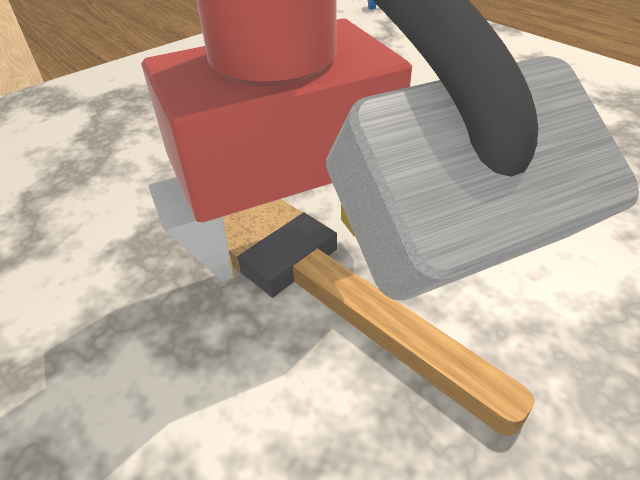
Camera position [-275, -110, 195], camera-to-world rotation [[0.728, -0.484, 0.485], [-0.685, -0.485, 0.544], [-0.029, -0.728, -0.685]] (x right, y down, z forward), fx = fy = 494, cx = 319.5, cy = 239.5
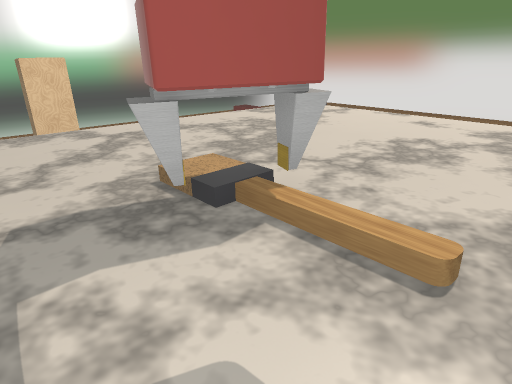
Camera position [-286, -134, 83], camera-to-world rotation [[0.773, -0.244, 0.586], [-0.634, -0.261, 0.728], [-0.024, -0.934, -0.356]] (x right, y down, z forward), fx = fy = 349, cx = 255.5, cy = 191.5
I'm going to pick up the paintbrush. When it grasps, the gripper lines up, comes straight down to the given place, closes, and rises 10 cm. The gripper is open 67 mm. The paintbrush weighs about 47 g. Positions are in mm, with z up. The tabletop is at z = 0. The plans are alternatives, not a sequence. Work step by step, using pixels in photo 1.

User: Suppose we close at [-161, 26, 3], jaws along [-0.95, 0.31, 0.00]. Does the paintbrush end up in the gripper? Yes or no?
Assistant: Open fingertips: [251, 296] and [367, 254]
Their height above the table: 3 mm
Way in: clear.
The fingers overlap it by 10 mm from their tips.
Width at the pads: 39 mm
Once gripped, the pads press on it about 15° from head-on.
Weight: about 47 g
Center of mass: [312, 269], 8 mm horizontally from the middle of where it's gripped
The pads can hold that.
Answer: Yes

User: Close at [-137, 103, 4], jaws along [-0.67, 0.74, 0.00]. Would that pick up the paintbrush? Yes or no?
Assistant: Open fingertips: [205, 190] and [310, 192]
Their height above the table: 4 mm
Way in: clear.
The fingers overlap it by 8 mm from their tips.
They meet a corner or a slope.
That's too steep for friction to hold.
Answer: No

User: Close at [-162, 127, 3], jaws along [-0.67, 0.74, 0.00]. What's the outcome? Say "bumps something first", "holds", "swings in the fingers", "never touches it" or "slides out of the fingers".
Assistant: Open fingertips: [152, 191] and [255, 194]
Their height above the table: 3 mm
Way in: a finger hits the paintbrush at [254, 183].
Answer: bumps something first

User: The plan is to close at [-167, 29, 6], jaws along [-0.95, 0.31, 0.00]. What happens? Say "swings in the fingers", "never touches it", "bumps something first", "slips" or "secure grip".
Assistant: Open fingertips: [237, 296] and [355, 254]
Their height above the table: 6 mm
Way in: clear.
The fingers overlap it by 7 mm from their tips.
Width at the pads: 40 mm
Once gripped, the pads press on it about 15° from head-on.
Weight: about 47 g
Center of mass: [312, 269], 7 mm horizontally from the middle of where it's gripped
The pads can hold that.
Answer: secure grip

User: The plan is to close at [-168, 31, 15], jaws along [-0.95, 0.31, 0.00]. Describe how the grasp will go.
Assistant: Open fingertips: [231, 283] and [352, 240]
Their height above the table: 15 mm
Way in: clear.
Between the pads: nothing. They close 2 mm short of it.
Answer: The fingers miss it, and close on air.

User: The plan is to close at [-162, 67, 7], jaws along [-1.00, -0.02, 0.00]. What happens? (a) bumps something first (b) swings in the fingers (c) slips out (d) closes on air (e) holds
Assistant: Open fingertips: [213, 264] and [305, 206]
Their height above the table: 7 mm
Way in: clear.
The fingers overlap it by 5 mm from their tips.
Width at the pads: 48 mm
Once gripped, the pads press on it head-on.
Weight: about 47 g
Center of mass: [312, 269], 39 mm horizontally from the middle of where it's gripped
The pads can hold that.
Answer: e
